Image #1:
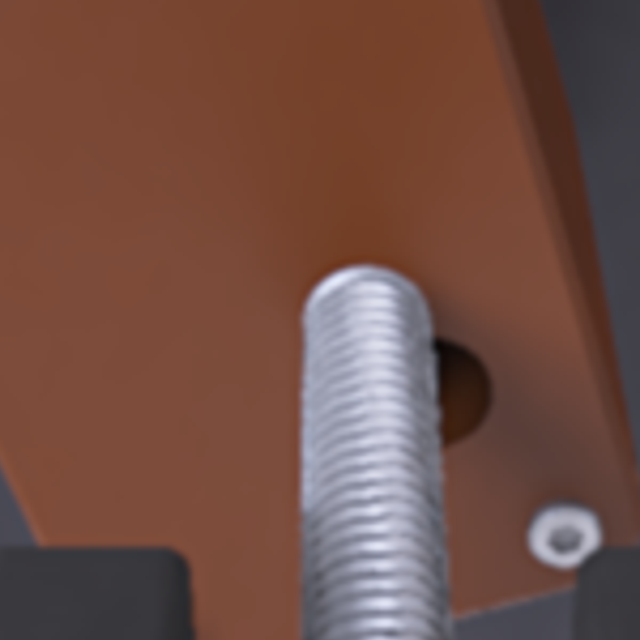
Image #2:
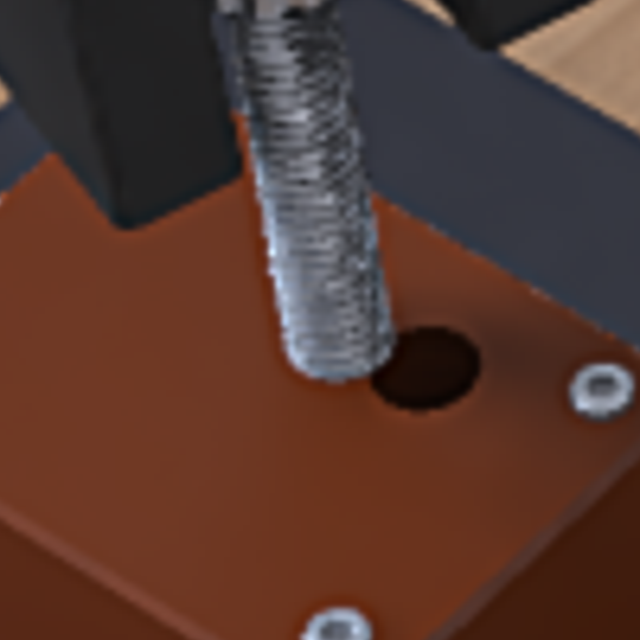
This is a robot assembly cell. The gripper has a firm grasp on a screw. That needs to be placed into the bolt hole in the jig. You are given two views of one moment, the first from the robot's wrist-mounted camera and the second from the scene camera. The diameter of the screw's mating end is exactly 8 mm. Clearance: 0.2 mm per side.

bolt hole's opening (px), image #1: (428, 394)
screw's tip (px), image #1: (367, 319)
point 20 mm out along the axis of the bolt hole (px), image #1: (437, 574)
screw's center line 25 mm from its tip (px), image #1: (374, 561)
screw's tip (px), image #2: (340, 343)
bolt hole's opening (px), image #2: (425, 368)
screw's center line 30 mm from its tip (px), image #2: (295, 81)
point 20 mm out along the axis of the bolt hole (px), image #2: (388, 190)
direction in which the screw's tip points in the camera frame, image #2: [-0.05, 0.63, 0.77]
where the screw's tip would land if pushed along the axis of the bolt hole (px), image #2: (341, 346)
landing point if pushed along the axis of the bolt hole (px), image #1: (367, 317)
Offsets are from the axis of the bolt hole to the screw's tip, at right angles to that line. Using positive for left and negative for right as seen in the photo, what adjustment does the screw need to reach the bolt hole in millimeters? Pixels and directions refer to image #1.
-3.7 mm
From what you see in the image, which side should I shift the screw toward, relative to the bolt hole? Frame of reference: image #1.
The right
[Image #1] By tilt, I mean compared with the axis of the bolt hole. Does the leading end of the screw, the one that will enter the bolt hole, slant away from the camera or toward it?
toward
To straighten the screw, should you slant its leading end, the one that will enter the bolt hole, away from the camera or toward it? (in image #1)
away
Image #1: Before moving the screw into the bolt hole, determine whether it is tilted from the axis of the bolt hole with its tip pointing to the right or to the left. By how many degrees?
0 deg
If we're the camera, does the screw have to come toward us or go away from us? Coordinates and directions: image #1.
away from us
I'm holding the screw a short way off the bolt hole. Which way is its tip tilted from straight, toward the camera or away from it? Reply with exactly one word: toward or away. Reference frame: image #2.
away
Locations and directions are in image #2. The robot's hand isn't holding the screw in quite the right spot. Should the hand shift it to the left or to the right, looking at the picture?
It should shift it to the right.
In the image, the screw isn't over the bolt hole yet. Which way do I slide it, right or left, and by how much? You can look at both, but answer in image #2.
Right, 5.6 mm
